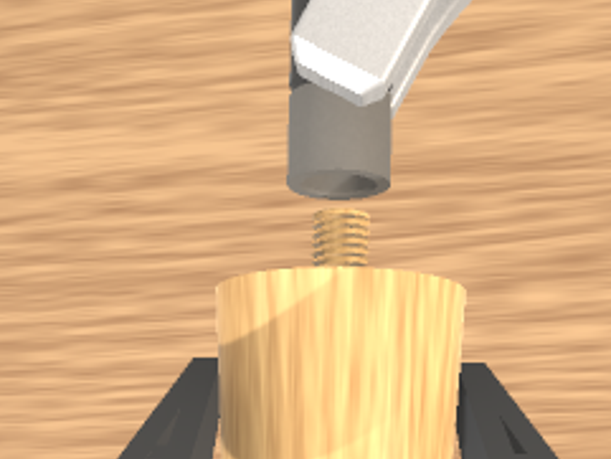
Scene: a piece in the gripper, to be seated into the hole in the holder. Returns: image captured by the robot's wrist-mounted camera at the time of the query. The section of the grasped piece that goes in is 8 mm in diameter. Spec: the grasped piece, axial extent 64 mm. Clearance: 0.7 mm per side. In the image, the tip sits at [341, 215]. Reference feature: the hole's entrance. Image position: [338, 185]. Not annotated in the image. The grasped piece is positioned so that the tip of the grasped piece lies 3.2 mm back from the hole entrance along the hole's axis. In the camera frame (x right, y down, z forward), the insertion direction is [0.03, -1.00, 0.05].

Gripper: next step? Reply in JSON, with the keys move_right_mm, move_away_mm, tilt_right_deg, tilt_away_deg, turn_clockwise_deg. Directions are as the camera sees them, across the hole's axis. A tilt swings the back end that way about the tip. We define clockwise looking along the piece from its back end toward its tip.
{"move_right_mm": -0.4, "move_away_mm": -2.9, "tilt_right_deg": 0, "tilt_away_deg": 0, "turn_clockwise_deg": 0}
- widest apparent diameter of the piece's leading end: 56 px
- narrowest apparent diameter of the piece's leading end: 15 px
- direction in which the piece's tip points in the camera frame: [0.03, -1.00, 0.05]
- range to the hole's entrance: 13.0 cm
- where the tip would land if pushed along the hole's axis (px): [341, 191]
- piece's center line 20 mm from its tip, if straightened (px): [337, 361]
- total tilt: 0°
